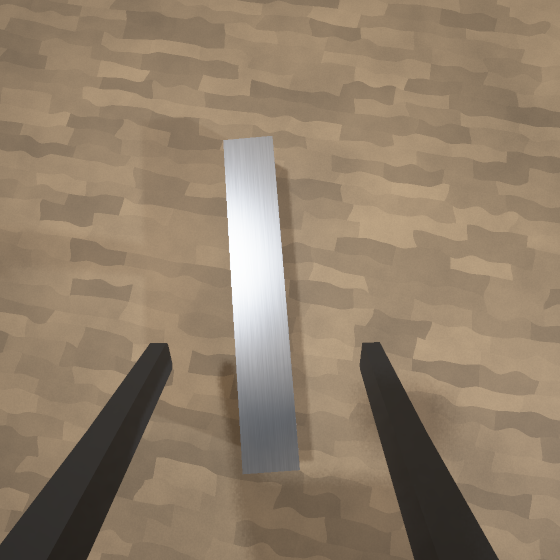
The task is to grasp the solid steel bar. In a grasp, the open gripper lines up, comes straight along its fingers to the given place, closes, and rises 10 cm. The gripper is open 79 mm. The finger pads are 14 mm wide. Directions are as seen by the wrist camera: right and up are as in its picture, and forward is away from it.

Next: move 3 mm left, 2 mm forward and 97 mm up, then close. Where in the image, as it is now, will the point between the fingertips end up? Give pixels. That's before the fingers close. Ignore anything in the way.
(257, 121)

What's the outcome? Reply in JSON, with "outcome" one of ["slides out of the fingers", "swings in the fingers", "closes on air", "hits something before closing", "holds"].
{"outcome": "closes on air"}

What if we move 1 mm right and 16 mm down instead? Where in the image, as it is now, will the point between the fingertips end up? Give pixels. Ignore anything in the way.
(266, 392)

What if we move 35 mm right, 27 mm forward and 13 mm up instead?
(337, 316)

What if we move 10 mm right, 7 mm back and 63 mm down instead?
(289, 519)

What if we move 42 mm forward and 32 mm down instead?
(268, 395)

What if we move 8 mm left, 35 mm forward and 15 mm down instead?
(252, 367)

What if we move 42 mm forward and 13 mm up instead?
(268, 312)

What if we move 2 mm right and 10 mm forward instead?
(270, 348)
